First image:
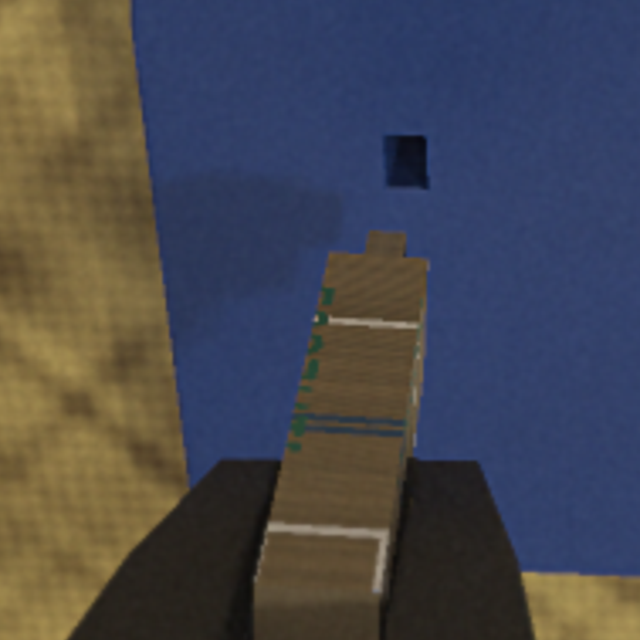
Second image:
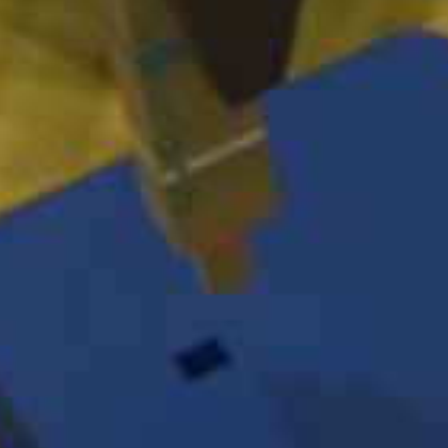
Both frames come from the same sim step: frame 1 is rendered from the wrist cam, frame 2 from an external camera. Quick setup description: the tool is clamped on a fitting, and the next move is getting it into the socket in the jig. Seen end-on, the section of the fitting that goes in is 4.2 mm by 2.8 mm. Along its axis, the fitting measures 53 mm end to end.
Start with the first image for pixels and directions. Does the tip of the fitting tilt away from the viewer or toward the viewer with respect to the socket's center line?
Away
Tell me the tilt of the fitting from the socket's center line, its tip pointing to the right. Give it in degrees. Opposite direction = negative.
-2
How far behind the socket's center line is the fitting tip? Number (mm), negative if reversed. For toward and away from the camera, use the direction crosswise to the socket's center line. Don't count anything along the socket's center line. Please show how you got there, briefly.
The first image: tip at (387, 256), socket at (405, 163)
The second image: tip at (226, 279), socket at (203, 358)
Let g be the gap along the axis, d the offset away from the first image's camera, and s the offset to the right in the first image
s ≈ 0.4 mm
In the first image it looks 7.0 mm out along the axis: 0.5 g + 0.86 d = 7.0
In the second image it looks 2.1 mm across the axis (right is positive): 0.97 d - 0.25 s = 2.1
Solving: g = 10.1 mm, d = 2.3 mm
Answer: 2.3
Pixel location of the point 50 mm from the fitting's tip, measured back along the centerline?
(321, 627)
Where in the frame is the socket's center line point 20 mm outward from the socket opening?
(370, 301)
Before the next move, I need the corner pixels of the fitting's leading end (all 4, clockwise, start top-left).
(369, 229), (407, 231), (405, 283), (367, 280)
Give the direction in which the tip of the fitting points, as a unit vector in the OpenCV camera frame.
[-0.02, -0.52, 0.85]
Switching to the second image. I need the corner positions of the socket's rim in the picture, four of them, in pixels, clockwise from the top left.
(172, 356), (216, 335), (234, 359), (190, 381)
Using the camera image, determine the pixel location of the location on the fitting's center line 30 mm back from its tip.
(179, 53)
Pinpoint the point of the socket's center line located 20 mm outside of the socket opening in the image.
(201, 217)
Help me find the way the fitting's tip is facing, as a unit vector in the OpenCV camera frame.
[0.16, 0.55, 0.82]
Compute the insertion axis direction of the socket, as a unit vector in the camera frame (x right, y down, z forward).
[0.04, 0.56, 0.83]
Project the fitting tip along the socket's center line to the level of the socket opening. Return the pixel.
(226, 349)
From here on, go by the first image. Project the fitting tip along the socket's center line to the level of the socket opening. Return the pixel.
(404, 188)
